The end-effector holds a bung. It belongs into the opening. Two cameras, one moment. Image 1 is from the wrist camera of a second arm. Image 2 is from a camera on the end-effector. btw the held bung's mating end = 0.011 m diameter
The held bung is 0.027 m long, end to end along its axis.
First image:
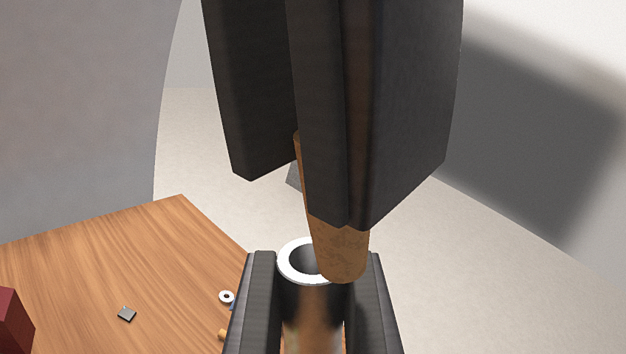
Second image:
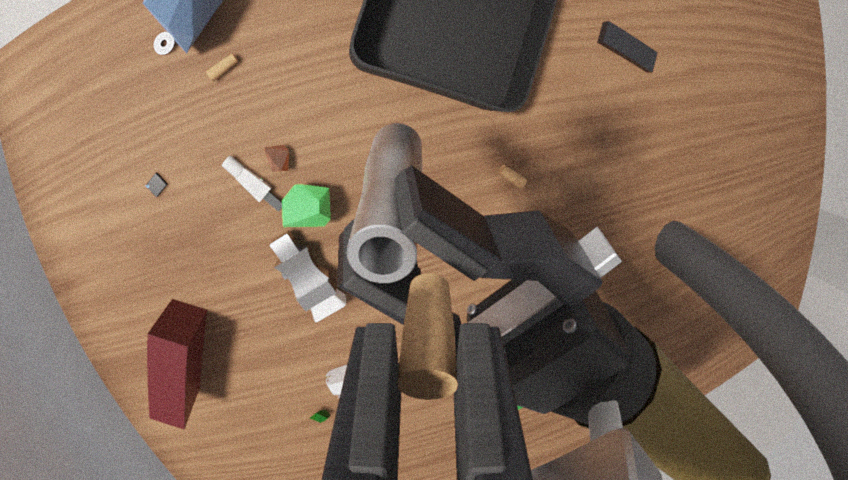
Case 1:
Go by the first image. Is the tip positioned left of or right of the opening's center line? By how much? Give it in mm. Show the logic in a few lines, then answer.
Tip at (342, 265), opening at (313, 258)
Gap along the axis ≈ 7.7 mm
Pushed straight in, it lands at (340, 292)
Its miss has a component of 28.2 px right
Scale that way ≈ 4.52 px/mm
Offset = 28.2 / 4.52 = 6.2 mm
Final answer: 6.2 mm right

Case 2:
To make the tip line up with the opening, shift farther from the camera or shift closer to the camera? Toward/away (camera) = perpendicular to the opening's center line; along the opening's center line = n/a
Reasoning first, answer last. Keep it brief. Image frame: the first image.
The first image: tip at (342, 265), opening at (313, 258)
The second image: tip at (429, 287), opening at (381, 256)
Let g be the gap along the axis, d the offset away from the first image's camera, and s the offset to the right in the first image
s ≈ 6.2 mm
In the first image it looks -1.5 mm out along the axis: 0.75 g + 0.66 d - 0.04 s = -1.5
In the second image it looks 5.8 mm out along the axis: 0.58 g - 0.51 d - 0.64 s = 5.8
Solving: g = 7.6 mm, d = -10.5 mm
Final answer: Farther

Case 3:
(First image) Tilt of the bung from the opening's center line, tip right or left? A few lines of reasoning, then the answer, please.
Tip at (342, 265)
10 mm back along its center line: (339, 224)
If it were straight, that would be at (345, 223)
The difference has a component of 5.6 px left
At about 5.8 px/mm, that's 5.6 / 5.8 = 1.0 mm
Its back end leans asin(1.0 / 10) = 6° that way, so its tip points right
Final answer: Right

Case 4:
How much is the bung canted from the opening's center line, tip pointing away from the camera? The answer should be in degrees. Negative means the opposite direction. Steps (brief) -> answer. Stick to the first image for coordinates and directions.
If it were straight, the bung would be seen about 47° from end-on
It's seen about 44° from end-on
Its back end leans 47 - 44 = 3° closer to the camera, so its tip points farther from the camera
Final answer: 3

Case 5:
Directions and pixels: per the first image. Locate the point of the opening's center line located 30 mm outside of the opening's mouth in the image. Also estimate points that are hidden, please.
(313, 134)

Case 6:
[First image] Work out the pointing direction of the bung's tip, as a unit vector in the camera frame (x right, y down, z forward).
[0.10, 0.88, 0.47]

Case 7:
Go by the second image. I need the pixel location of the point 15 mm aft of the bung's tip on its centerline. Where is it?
(428, 337)

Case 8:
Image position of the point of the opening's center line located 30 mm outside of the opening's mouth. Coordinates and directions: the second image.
(370, 346)

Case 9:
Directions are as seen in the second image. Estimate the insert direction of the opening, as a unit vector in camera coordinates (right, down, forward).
[-0.01, -0.54, 0.84]

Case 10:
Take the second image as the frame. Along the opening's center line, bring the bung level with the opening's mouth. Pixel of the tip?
(429, 268)

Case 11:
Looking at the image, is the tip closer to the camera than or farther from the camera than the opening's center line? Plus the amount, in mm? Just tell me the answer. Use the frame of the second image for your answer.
3.0 mm farther
